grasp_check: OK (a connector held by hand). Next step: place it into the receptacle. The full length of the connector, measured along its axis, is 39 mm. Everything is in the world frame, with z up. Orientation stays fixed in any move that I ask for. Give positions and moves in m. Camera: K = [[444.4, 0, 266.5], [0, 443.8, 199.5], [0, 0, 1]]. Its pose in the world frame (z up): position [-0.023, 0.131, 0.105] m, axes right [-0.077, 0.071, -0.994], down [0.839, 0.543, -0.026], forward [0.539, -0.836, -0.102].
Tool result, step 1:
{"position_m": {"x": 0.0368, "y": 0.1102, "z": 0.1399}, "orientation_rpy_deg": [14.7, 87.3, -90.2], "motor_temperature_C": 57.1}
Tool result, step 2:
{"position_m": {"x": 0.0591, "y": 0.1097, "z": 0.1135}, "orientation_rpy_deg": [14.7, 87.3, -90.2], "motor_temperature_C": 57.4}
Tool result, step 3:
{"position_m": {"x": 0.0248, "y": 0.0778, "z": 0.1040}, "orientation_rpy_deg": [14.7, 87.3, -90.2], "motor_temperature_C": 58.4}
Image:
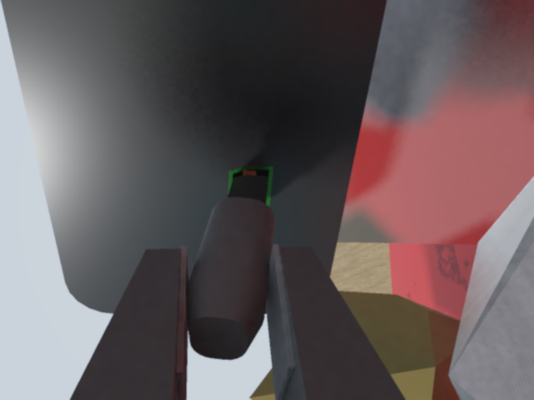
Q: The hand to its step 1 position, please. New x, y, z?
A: {"x": 0.0368, "y": 0.1102, "z": 0.1399}
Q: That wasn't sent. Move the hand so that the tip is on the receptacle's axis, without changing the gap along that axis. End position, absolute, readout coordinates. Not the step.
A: {"x": 0.0247, "y": 0.0778, "z": 0.1039}
